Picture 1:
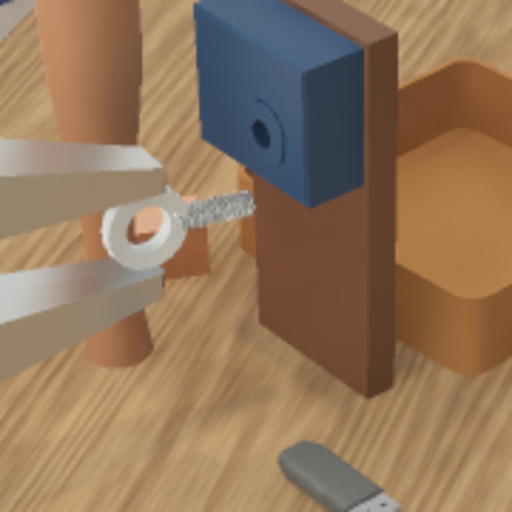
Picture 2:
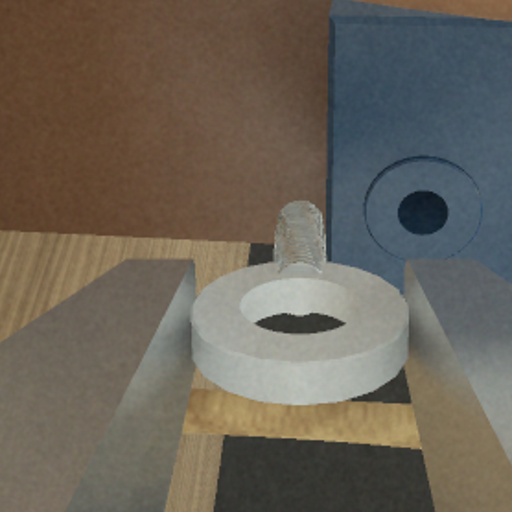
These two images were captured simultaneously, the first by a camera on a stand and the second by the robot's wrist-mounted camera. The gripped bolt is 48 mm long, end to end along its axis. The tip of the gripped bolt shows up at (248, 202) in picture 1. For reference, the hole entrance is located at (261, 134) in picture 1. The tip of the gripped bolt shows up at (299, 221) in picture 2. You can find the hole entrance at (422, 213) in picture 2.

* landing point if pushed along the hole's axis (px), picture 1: (263, 196)
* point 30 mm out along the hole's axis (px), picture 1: (179, 168)
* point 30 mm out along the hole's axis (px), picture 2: (437, 318)

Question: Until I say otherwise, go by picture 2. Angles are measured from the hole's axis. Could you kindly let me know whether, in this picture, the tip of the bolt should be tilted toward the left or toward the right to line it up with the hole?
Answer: The tip should be tilted toward the right.

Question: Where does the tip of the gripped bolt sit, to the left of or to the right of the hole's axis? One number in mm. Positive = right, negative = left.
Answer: -21

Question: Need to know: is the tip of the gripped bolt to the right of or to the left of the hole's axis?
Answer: left
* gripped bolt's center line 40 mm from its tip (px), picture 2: (299, 343)
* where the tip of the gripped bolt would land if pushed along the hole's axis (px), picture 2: (302, 206)
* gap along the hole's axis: 5 mm

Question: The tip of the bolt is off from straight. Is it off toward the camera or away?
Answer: away
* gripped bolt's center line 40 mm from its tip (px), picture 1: (129, 229)
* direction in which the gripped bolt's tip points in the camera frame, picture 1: [0.85, -0.29, 0.44]

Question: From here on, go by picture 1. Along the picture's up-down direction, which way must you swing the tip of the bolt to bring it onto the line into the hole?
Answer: Upward

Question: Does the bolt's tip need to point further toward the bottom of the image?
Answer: No

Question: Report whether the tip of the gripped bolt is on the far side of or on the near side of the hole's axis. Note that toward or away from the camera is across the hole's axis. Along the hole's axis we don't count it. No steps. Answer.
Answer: far side
